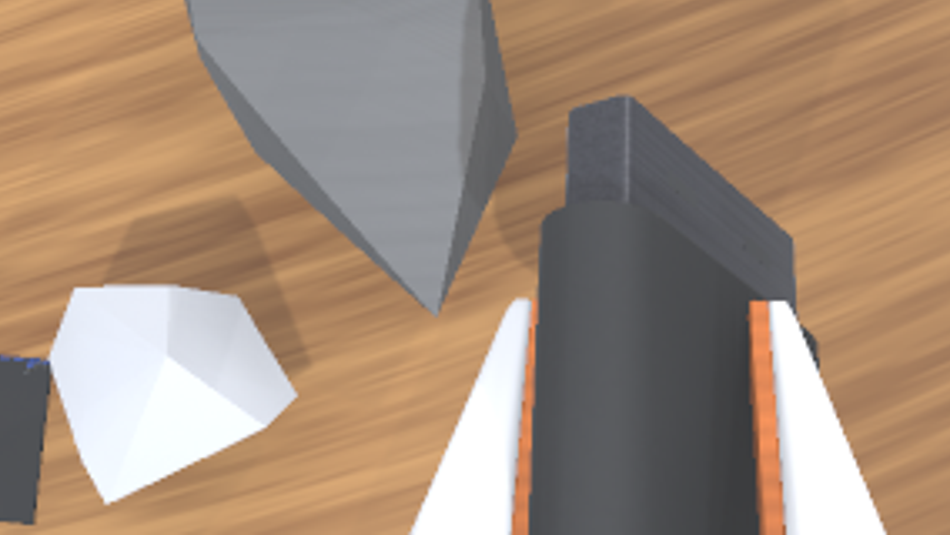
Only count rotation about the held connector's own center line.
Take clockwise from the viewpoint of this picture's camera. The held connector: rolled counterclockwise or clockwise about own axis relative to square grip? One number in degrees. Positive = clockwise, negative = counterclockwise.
-29.3
